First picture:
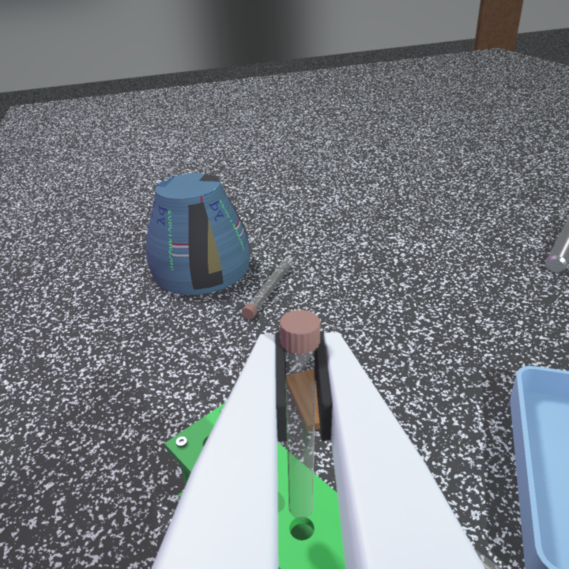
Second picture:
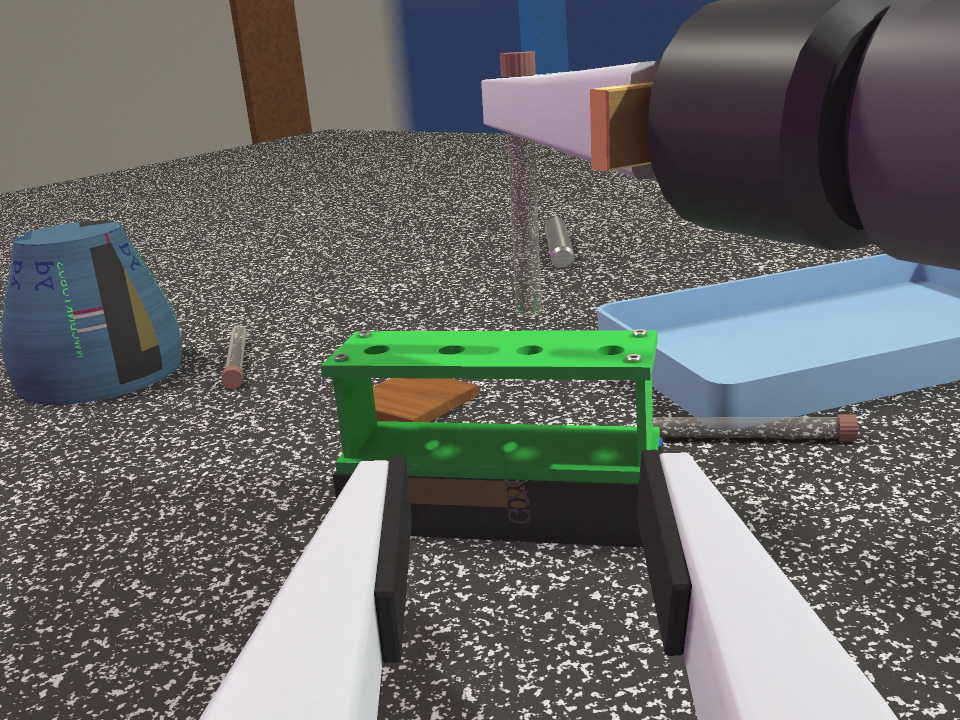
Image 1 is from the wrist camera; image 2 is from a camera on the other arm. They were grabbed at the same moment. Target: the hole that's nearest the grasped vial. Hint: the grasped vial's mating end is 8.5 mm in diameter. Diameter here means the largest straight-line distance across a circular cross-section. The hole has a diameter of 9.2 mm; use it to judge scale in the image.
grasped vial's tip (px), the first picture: (300, 509)
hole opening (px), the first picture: (301, 528)
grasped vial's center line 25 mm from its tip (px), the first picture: (300, 463)
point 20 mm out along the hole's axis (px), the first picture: (299, 495)
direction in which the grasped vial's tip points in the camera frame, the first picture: [0.03, 0.84, 0.55]
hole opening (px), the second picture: (529, 350)
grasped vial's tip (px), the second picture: (529, 313)
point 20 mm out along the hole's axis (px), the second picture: (525, 293)
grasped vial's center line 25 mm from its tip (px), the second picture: (525, 239)
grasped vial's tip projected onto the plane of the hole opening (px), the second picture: (531, 350)
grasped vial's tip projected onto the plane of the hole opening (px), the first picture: (302, 530)
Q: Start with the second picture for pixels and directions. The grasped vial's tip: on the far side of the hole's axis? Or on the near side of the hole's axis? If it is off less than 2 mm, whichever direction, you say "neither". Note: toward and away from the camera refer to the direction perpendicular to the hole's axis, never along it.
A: neither
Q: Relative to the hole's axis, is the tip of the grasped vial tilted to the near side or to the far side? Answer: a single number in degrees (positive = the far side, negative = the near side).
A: -1
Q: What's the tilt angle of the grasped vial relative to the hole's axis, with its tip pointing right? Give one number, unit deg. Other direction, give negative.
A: -1
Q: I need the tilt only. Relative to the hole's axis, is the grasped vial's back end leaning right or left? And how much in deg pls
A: 1 degree right
